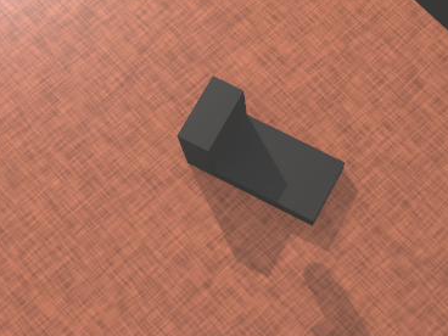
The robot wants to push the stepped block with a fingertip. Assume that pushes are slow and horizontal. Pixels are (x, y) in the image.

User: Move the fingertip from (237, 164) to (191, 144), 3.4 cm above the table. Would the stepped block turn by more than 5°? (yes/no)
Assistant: yes

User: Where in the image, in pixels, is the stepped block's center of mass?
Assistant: (244, 147)

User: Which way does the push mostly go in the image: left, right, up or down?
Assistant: left
